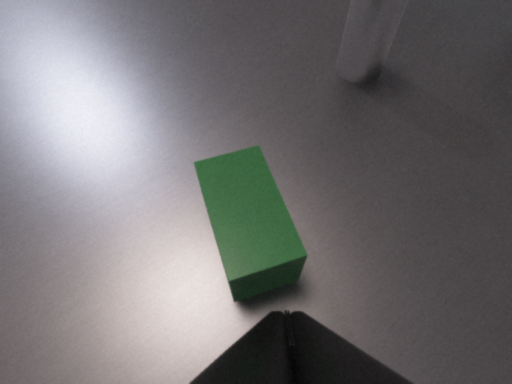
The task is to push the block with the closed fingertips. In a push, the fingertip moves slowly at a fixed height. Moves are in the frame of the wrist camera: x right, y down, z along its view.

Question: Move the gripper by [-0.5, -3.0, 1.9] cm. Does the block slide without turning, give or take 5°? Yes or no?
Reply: No
